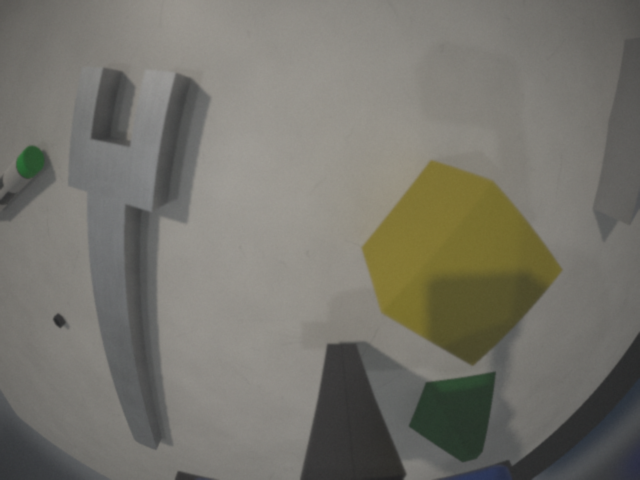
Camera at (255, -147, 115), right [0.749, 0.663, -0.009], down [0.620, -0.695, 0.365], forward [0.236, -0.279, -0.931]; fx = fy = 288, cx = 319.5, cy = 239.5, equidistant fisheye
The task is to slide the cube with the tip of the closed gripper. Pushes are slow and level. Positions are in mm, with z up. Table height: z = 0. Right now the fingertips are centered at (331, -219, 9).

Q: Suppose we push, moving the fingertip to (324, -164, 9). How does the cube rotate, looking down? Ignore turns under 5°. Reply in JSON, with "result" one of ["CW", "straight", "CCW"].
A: {"result": "straight"}

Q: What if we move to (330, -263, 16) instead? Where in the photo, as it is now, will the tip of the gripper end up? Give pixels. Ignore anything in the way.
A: (284, 403)

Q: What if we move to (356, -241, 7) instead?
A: (343, 391)
